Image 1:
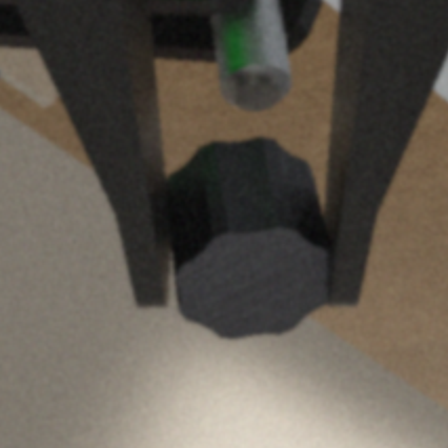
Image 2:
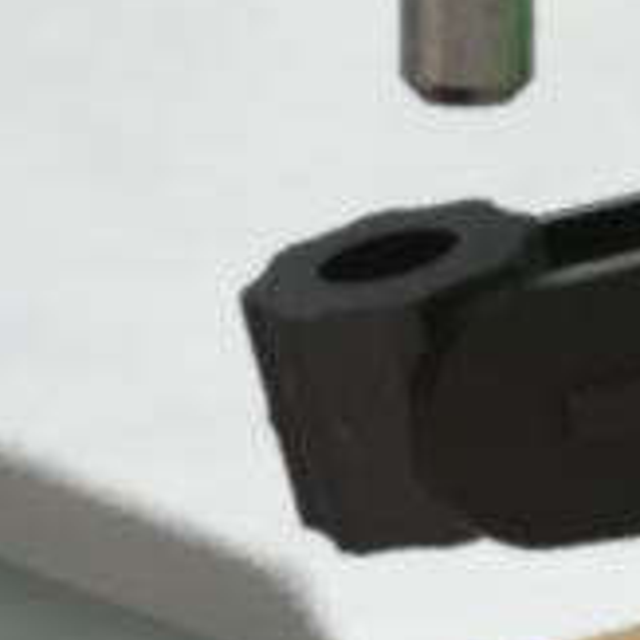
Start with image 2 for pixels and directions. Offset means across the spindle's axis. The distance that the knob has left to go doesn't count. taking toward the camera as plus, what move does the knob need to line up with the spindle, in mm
-6.0 mm
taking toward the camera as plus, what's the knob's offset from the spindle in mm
+6.0 mm
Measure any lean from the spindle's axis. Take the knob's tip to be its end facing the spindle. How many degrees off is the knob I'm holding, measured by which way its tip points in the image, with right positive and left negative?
-13.4°
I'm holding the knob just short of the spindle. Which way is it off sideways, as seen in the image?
Left.
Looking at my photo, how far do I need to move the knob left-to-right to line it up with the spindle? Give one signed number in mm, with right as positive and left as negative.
+4.8 mm
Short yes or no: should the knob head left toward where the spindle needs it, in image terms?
No
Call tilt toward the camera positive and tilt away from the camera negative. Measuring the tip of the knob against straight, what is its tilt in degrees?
+8.1°
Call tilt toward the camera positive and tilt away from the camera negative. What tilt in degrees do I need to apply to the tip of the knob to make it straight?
-8.1°
